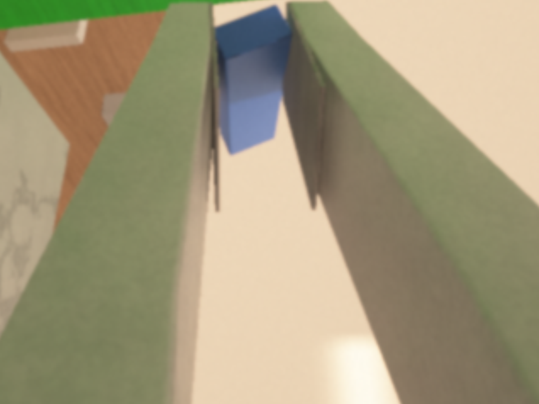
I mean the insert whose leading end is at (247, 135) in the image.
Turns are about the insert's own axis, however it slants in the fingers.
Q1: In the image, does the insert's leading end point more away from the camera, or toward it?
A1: Away

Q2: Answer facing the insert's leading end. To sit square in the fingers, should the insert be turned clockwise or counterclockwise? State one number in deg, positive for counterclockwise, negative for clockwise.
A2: 21
